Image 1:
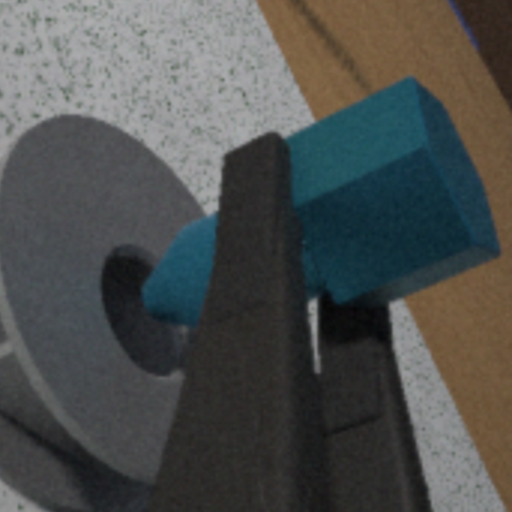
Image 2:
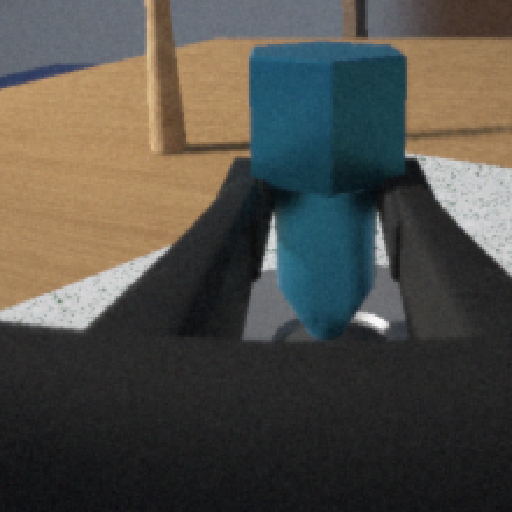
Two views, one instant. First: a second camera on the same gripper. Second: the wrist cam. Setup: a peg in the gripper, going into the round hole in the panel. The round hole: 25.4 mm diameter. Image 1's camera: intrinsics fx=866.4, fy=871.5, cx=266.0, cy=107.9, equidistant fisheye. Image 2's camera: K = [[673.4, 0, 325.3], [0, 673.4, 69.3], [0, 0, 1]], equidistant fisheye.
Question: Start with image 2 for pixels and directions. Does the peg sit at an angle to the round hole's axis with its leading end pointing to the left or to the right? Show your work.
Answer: Leading end at (325, 330)
50 mm back along its center line: (325, 113)
If it were straight, that would be at (315, 113)
The difference has a component of 10.7 px to the right
At about 4.98 px/mm, that's 10.7 / 4.98 = 2.1 mm
Its back end leans asin(2.1 / 50) = 2° that way, so its leading end points to the left
=> Left
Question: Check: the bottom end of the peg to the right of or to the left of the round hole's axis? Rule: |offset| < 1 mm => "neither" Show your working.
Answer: Leading end at (325, 330), round hole at (334, 339)
Gap along the axis ≈ 2.5 mm
Pushed straight in, it lands at (326, 339)
Its miss has a component of 7.7 px to the left
Scale that way ≈ 4.46 px/mm
Offset = 7.7 / 4.46 = 1.7 mm
=> Left
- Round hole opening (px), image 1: (151, 311)
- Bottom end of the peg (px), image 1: (155, 302)
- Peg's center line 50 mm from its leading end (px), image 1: (391, 198)
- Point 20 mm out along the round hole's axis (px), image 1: (234, 272)
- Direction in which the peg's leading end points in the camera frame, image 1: [-0.84, 0.43, 0.34]
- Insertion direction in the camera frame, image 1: [-0.81, 0.46, 0.36]
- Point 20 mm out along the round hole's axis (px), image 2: (330, 260)
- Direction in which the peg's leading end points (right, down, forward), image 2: [0.00, 0.99, 0.15]
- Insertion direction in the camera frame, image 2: [0.04, 0.99, 0.15]
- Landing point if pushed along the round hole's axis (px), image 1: (145, 306)
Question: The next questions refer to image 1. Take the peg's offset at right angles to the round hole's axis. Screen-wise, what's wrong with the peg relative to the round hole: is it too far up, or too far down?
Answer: It's too far up on the screen.
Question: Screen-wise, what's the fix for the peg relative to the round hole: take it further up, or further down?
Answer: Take it further down on the screen.
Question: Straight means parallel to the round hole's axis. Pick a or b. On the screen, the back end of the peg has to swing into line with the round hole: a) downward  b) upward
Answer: b
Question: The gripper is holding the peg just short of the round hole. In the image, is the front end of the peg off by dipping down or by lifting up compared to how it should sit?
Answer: up
